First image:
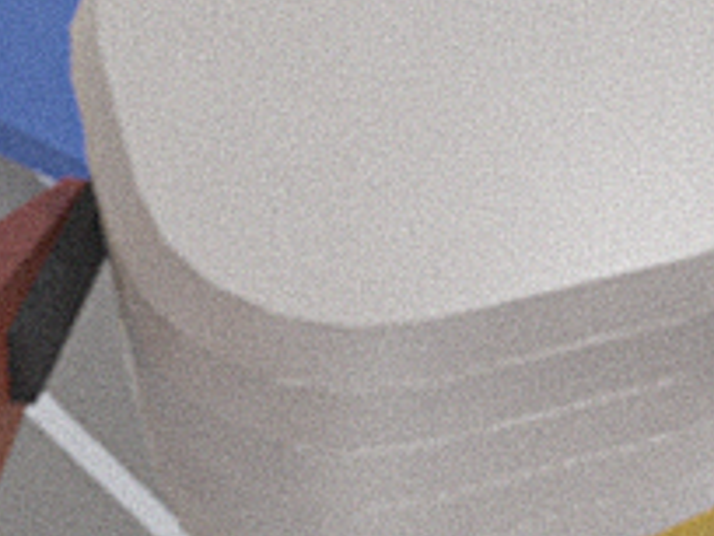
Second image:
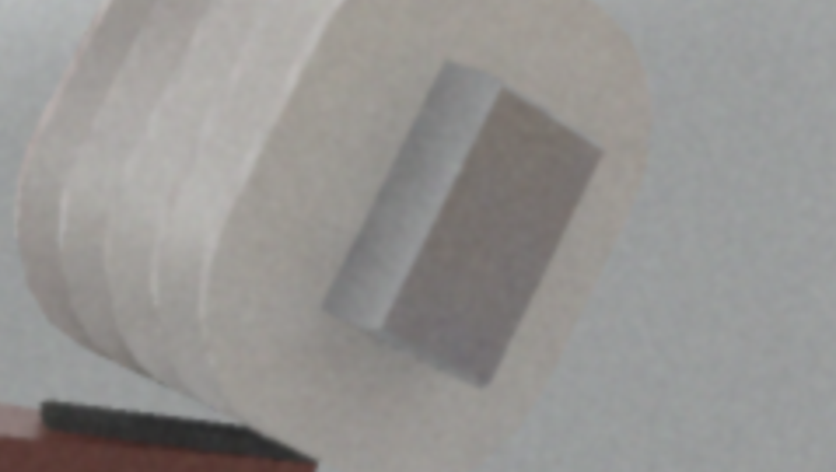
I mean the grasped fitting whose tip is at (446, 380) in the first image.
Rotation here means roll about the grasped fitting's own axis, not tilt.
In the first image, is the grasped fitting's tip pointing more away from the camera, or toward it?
away

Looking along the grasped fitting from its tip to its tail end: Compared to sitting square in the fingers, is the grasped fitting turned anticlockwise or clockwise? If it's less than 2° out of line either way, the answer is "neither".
clockwise

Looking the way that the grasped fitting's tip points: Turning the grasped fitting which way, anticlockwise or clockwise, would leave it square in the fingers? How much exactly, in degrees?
20° clockwise
